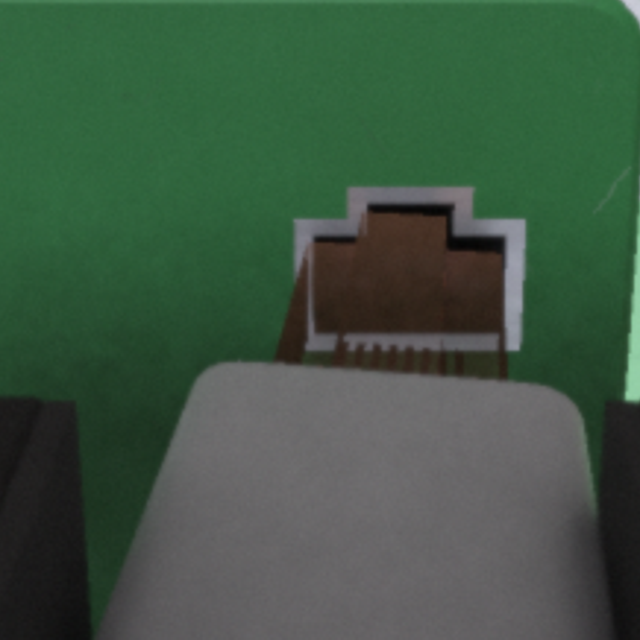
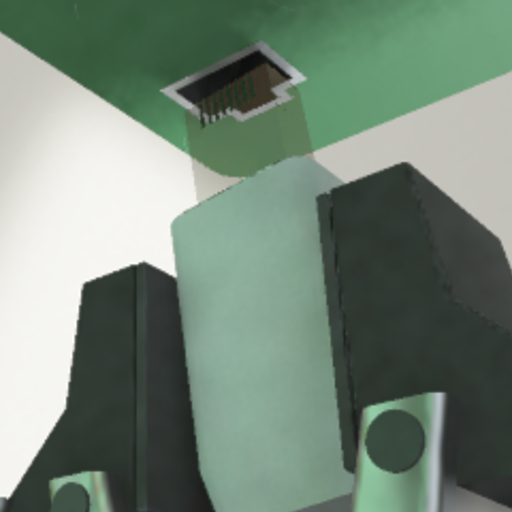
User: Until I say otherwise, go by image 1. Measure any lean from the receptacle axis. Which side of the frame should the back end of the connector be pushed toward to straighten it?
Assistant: Right

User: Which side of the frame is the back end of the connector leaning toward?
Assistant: Left

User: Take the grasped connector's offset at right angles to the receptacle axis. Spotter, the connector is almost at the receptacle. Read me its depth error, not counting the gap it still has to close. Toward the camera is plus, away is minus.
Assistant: +0.7 mm
